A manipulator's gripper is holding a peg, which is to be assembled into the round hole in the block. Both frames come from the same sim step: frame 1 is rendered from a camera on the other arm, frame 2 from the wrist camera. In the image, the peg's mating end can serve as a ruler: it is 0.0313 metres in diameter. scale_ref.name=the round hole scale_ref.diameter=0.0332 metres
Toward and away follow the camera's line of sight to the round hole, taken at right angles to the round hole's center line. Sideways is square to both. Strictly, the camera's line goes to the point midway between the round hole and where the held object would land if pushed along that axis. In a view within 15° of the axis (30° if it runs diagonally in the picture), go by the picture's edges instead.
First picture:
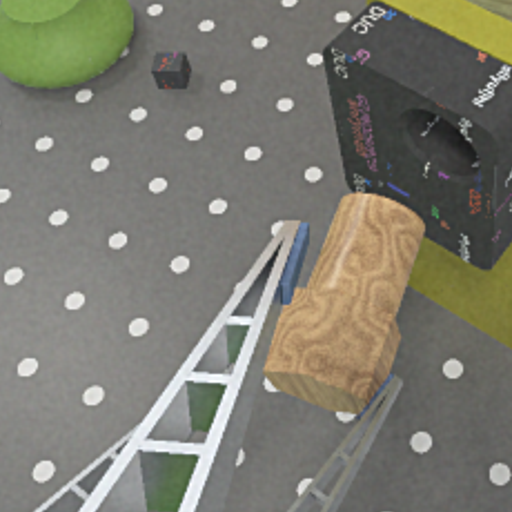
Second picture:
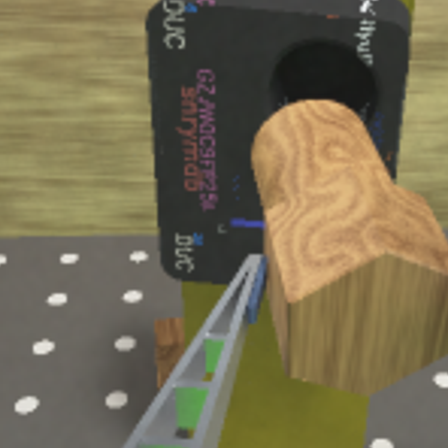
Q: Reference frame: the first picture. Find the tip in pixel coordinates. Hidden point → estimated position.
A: x=382, y=216

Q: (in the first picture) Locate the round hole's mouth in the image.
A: x=439, y=146

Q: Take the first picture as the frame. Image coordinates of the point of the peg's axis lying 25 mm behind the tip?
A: x=359, y=280

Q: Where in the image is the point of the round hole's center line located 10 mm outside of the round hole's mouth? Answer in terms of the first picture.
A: x=423, y=165

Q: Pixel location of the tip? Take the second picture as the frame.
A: x=310, y=152

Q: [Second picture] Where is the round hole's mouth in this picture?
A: x=322, y=97

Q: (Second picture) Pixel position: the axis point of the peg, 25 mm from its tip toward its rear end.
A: x=331, y=208

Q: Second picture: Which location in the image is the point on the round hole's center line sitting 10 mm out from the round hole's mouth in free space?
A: x=319, y=110

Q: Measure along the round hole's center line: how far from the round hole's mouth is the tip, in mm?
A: 35.1 mm

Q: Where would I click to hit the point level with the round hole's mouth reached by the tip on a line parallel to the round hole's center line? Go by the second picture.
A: x=322, y=101

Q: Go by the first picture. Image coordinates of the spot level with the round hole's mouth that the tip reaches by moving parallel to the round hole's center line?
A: x=440, y=149

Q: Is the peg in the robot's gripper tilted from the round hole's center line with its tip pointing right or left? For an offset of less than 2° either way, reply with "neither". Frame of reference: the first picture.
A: left

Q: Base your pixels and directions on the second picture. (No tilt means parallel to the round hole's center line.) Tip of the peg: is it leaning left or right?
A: Left.

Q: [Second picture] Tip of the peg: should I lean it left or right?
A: Right.
